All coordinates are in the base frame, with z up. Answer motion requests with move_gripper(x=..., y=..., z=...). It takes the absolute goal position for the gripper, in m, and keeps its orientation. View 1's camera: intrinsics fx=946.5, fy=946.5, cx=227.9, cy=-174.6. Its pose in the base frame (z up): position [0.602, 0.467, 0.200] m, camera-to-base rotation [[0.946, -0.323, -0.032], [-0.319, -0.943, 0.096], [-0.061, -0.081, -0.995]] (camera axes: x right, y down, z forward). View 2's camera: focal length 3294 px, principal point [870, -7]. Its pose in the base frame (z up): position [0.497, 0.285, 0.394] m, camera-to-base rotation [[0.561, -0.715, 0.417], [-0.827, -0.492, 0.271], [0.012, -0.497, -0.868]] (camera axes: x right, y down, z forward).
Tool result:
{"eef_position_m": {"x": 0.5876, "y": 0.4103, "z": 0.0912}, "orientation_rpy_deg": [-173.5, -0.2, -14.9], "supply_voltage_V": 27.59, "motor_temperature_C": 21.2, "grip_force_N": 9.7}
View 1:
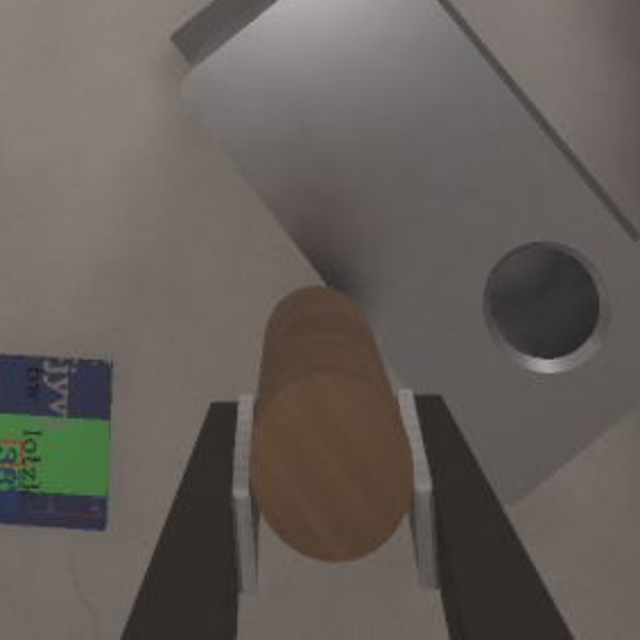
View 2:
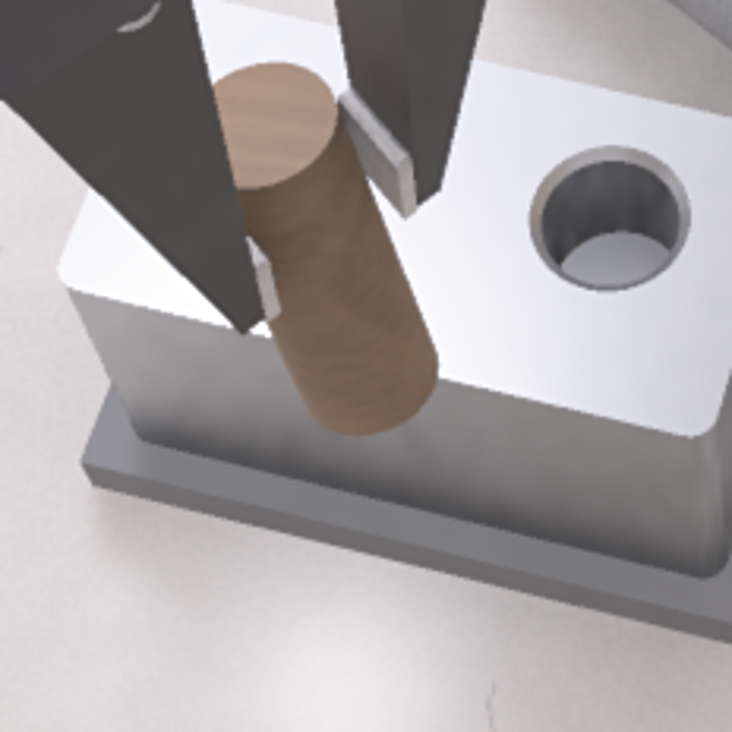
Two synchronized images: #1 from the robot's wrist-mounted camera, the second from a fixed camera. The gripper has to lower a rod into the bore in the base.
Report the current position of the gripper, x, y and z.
{"x": 0.5876, "y": 0.4103, "z": 0.0912}
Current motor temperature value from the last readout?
21.2 C
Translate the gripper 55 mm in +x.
move_gripper(x=0.6426, y=0.4103, z=0.0912)
